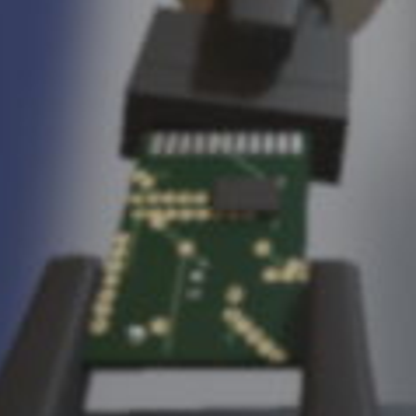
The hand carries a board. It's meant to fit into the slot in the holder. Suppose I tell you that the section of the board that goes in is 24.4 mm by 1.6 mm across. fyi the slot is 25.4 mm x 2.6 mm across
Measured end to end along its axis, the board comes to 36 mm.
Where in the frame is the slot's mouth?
(233, 138)

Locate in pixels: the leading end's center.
(227, 138)

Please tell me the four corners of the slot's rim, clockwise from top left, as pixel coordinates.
(152, 121), (315, 141), (313, 156), (151, 136)

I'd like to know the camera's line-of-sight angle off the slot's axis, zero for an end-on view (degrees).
39°

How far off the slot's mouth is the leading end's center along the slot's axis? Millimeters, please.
7.5 mm

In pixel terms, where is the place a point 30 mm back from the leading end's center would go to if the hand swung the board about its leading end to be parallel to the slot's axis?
(192, 314)

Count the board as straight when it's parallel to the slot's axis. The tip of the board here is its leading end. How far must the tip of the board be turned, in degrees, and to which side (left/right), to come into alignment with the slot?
2 degrees, right

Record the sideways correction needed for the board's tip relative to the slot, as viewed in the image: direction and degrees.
Right, 2°

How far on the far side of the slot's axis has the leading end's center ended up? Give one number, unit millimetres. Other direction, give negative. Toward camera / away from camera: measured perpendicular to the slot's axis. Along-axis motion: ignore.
-5.9

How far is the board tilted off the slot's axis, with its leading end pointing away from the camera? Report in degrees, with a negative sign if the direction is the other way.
-1

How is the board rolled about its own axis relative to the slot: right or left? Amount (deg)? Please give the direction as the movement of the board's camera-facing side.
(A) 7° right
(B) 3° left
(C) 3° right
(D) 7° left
D

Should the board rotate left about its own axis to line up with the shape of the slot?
no
